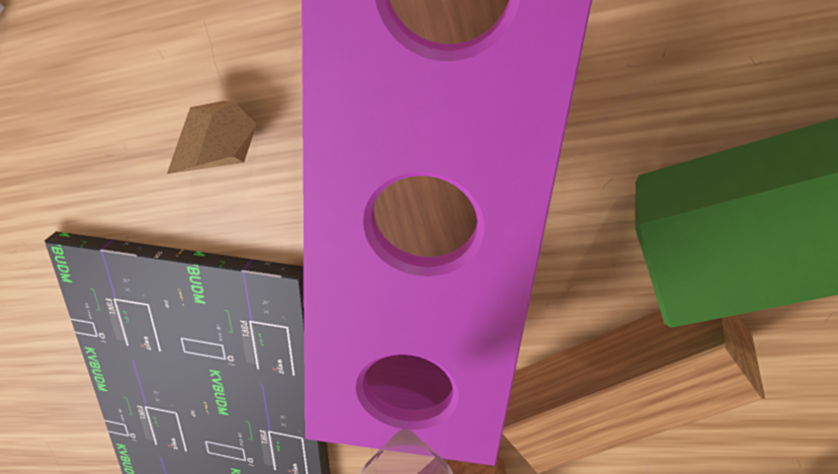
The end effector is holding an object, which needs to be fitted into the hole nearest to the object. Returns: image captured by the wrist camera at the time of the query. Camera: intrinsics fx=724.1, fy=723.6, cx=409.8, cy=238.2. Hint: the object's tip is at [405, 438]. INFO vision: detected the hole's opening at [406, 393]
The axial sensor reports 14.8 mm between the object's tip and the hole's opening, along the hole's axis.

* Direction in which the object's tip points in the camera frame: [-0.01, -0.30, 0.96]
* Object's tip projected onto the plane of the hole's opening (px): [412, 391]
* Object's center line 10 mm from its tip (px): [405, 464]
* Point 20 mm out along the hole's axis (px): [396, 457]
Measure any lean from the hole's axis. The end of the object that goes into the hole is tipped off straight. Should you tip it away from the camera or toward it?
toward
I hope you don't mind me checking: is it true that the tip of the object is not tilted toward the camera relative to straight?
Yes
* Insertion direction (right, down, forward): [0.12, -0.54, 0.84]
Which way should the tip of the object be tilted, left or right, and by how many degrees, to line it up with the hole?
Right, 5 degrees
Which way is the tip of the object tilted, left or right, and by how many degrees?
Left, 5 degrees
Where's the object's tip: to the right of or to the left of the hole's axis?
Right
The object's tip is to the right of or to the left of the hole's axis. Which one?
Right
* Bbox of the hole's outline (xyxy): [361, 358, 452, 425]
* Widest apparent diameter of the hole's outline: 91 px
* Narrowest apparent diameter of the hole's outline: 66 px
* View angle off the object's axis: 33 degrees
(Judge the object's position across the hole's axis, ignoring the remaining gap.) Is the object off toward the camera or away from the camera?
toward the camera
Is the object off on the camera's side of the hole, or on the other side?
the camera's side
